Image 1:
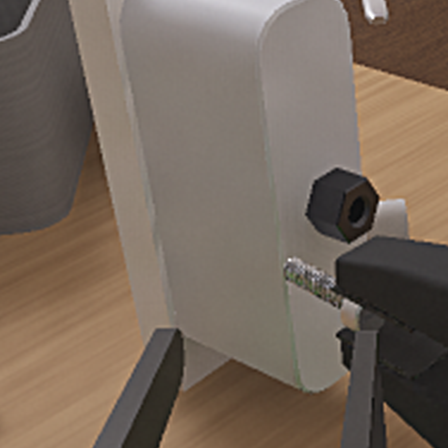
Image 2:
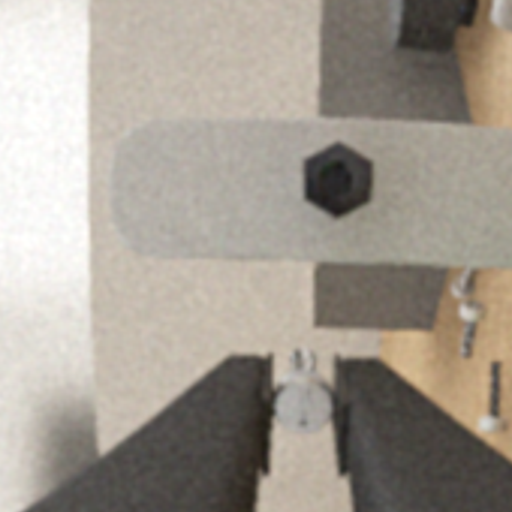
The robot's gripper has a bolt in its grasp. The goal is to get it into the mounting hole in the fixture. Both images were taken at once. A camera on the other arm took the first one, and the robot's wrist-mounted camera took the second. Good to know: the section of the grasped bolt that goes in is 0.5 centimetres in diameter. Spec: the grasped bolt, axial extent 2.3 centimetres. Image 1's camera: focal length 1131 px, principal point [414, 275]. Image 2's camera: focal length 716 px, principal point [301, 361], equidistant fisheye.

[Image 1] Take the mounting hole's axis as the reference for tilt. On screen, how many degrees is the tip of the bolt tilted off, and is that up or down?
5°, up
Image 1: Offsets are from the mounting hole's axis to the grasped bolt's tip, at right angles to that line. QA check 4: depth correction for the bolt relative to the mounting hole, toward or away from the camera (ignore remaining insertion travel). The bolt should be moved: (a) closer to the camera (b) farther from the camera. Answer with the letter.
b
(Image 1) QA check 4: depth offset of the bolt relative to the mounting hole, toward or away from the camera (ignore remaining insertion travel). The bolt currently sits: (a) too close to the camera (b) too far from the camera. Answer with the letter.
a
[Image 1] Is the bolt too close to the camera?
Yes.
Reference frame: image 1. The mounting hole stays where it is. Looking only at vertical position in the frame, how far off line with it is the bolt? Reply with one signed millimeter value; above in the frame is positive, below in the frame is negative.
-16.3 mm
